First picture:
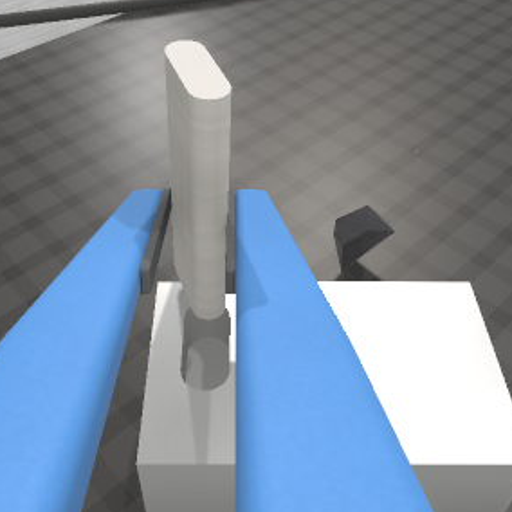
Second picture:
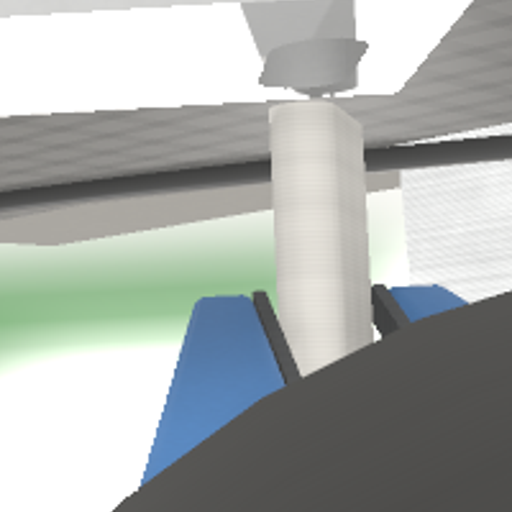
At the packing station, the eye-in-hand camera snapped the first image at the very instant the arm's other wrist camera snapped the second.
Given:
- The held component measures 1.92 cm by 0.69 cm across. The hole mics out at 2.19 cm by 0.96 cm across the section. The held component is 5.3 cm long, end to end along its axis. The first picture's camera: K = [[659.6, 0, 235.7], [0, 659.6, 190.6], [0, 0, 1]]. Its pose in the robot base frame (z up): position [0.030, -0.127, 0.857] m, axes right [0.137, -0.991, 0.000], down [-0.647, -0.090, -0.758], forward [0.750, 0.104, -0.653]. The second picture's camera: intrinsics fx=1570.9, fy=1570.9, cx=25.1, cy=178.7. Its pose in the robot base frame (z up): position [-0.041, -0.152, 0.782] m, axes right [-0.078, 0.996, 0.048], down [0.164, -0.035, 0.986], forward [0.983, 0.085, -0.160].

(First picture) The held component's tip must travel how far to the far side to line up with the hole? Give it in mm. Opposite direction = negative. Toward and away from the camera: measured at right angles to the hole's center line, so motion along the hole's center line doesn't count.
-13

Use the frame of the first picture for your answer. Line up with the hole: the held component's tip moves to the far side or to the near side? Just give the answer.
near side

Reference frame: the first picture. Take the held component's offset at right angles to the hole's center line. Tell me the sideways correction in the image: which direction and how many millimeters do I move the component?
Right, 1 mm

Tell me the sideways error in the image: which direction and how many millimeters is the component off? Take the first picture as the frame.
Left, 1 mm

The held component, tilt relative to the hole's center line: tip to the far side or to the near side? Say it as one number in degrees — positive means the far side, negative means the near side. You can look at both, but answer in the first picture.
0

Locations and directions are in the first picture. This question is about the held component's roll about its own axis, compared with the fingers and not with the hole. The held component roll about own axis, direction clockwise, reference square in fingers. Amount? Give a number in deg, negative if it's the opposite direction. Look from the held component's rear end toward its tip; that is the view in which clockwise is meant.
-21

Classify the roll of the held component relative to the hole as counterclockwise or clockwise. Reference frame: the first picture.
counterclockwise

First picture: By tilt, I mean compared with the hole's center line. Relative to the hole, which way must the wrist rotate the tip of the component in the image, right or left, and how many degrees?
Right, 2 degrees

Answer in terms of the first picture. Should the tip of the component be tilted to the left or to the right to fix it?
The tip should be tilted to the right.
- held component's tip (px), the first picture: [199, 285]
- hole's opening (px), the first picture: [206, 343]
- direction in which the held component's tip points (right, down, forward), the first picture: [-0.03, 0.76, 0.65]
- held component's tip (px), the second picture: [316, 118]
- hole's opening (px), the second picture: [311, 65]
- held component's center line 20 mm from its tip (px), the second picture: [326, 304]
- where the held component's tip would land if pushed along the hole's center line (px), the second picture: [314, 91]
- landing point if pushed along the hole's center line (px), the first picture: [199, 294]
